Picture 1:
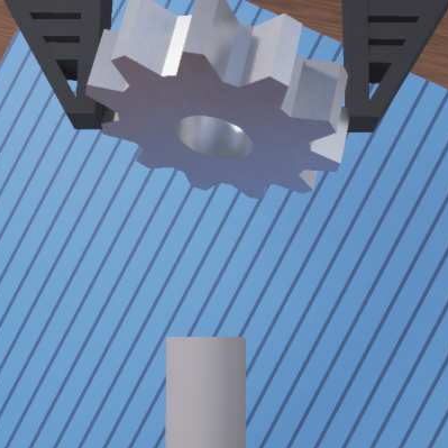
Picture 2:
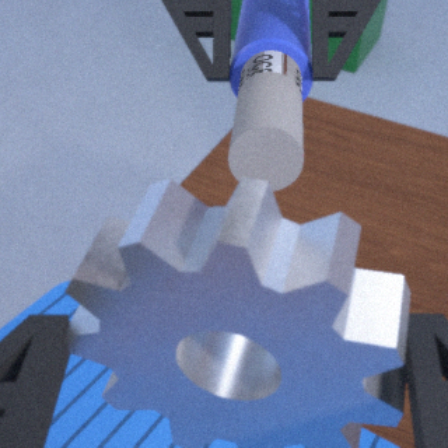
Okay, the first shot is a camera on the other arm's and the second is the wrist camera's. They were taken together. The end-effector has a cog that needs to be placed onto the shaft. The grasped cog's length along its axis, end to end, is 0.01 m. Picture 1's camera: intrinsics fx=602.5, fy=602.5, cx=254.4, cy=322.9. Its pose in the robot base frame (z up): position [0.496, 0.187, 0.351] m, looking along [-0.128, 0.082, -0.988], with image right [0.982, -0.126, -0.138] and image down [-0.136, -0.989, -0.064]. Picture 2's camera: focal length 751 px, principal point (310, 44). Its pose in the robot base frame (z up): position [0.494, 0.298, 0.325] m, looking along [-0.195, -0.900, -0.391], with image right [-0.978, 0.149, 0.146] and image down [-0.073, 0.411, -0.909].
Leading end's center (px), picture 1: (214, 138)
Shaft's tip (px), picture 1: (206, 337)
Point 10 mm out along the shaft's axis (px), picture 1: (206, 273)
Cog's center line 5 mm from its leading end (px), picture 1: (221, 111)
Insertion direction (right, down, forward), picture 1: [0.00, 1.00, -0.04]
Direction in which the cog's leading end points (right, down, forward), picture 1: [-0.21, 0.95, -0.22]
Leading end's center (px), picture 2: (249, 298)
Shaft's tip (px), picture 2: (266, 159)
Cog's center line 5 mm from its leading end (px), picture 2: (239, 332)
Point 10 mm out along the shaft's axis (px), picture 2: (263, 193)
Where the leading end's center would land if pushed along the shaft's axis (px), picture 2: (259, 166)
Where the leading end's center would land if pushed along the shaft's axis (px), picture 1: (213, 337)

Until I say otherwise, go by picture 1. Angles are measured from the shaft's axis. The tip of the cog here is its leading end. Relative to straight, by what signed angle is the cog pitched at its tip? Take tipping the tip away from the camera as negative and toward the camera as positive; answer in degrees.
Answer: +10°

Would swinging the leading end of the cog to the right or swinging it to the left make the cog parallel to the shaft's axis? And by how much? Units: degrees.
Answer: Right, 13°

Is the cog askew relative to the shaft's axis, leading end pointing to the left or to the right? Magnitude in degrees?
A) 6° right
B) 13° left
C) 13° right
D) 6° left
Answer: B

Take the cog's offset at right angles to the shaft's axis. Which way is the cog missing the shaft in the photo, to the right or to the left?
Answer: It's missing it to the right.

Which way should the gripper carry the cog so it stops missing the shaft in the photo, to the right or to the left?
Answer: It should carry it to the left.

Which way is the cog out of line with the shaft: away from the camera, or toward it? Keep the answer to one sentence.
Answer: It is out of line away from the camera.

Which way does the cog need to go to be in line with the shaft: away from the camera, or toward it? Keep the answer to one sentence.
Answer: It needs to go toward the camera.
